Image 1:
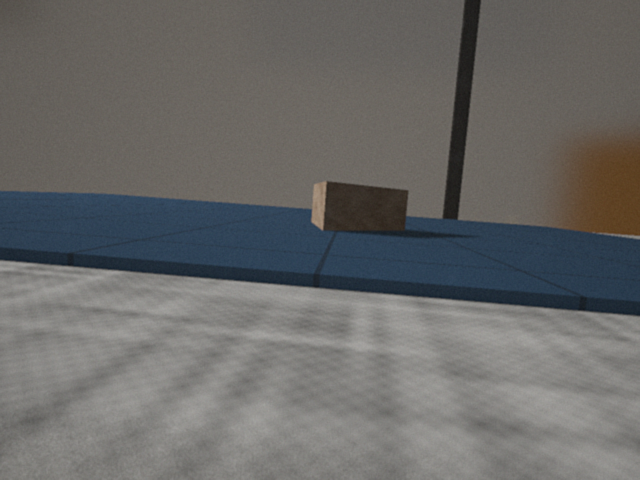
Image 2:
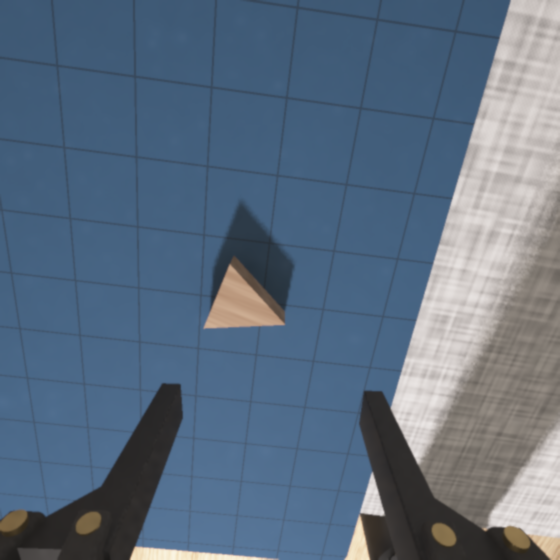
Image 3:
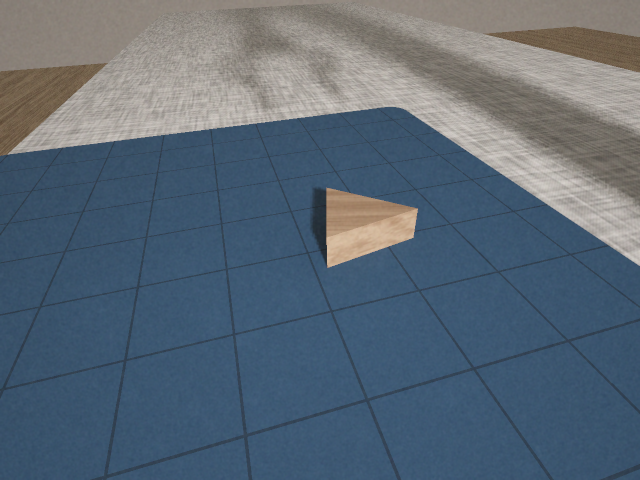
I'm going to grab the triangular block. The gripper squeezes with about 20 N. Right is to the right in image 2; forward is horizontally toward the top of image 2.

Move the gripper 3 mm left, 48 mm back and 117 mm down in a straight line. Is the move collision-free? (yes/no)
no
